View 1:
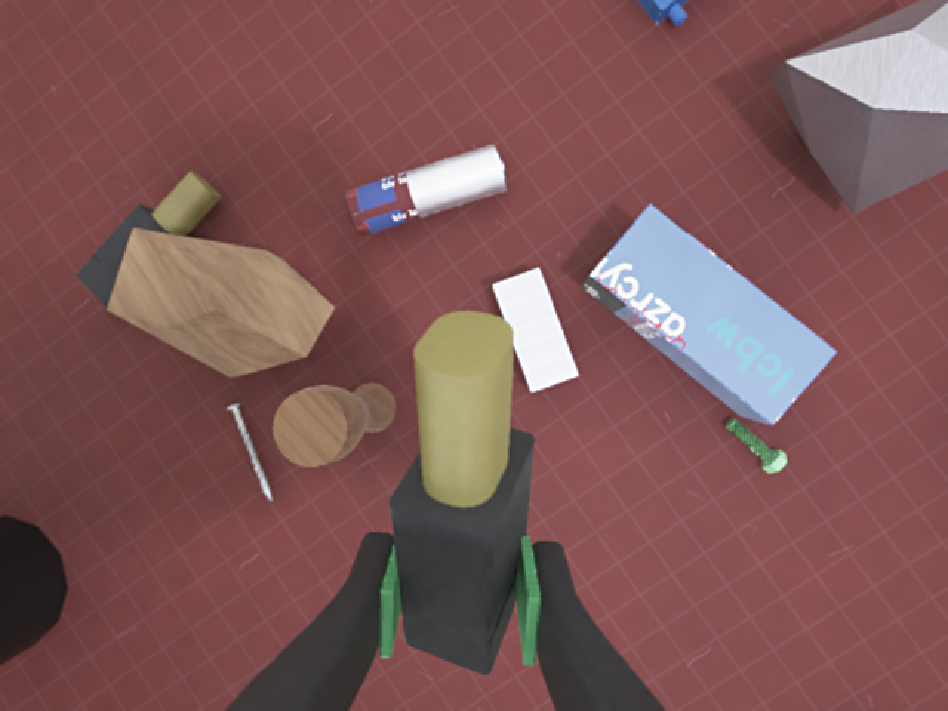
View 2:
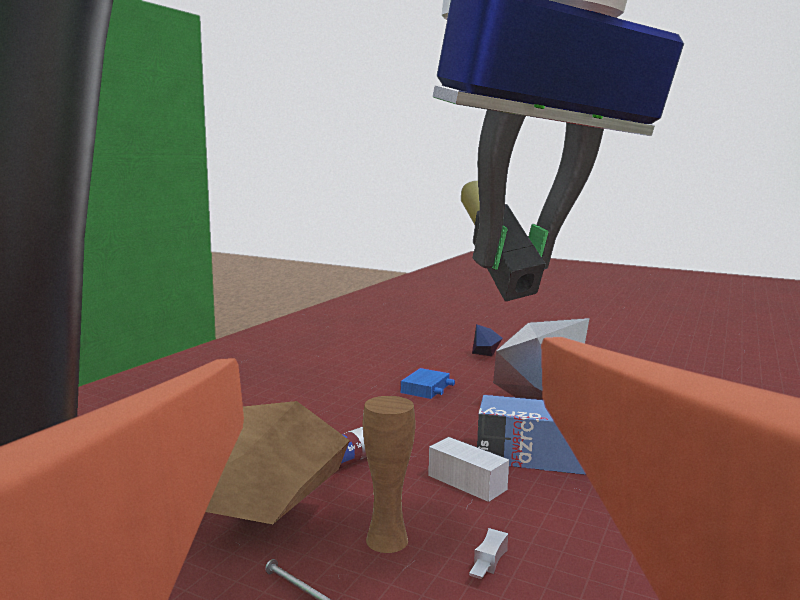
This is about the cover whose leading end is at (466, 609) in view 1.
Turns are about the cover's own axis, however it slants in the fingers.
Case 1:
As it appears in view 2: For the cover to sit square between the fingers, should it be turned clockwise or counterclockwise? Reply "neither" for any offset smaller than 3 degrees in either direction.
Clockwise
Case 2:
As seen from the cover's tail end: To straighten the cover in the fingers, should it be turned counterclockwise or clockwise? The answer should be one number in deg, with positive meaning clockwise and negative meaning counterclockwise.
-19
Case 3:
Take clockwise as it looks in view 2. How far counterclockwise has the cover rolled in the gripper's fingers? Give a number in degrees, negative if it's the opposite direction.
19
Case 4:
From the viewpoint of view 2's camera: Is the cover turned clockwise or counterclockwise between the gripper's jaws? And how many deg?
Counterclockwise, 19 degrees
